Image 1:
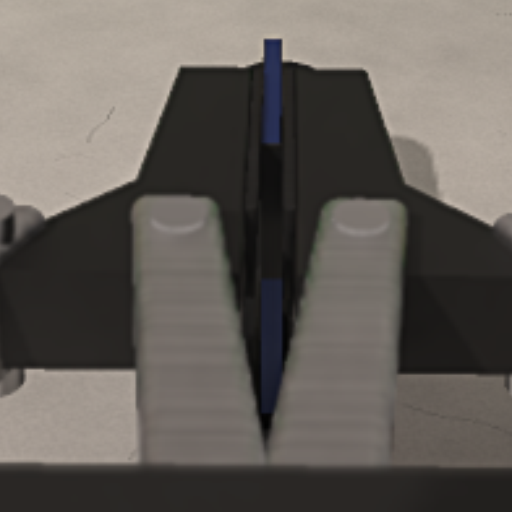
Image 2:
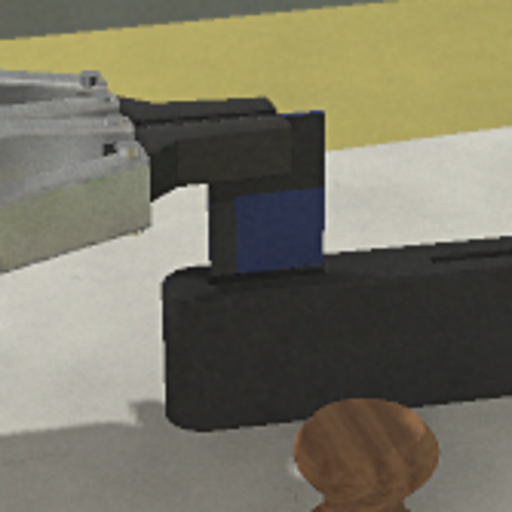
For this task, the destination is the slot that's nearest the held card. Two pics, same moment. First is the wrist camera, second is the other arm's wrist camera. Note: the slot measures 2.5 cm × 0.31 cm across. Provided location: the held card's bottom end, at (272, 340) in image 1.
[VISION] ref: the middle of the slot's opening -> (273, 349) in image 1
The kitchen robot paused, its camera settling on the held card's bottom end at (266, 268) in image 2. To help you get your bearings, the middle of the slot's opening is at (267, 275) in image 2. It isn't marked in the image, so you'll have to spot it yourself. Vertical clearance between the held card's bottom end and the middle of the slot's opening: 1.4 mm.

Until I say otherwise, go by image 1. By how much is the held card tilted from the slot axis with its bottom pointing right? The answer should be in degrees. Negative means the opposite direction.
1
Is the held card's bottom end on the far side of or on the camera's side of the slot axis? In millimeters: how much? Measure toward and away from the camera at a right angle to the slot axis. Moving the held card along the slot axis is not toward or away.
0.0 mm
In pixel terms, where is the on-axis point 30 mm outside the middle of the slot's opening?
(279, 114)
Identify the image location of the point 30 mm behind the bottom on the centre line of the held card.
(272, 103)
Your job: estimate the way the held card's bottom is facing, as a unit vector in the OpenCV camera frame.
[-0.01, 0.93, 0.37]
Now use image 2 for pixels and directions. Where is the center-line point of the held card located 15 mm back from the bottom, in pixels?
(266, 199)
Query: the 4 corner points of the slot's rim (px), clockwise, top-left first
(207, 278), (323, 266), (327, 272), (210, 284)
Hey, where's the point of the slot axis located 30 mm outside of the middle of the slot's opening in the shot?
(268, 134)
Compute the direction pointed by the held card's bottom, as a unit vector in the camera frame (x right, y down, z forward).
[0.02, 0.85, 0.53]
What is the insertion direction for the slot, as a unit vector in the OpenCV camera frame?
[0.00, 0.84, 0.55]
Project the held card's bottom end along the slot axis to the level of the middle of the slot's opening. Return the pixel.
(266, 275)
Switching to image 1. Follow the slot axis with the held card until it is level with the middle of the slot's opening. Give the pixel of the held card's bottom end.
(272, 350)
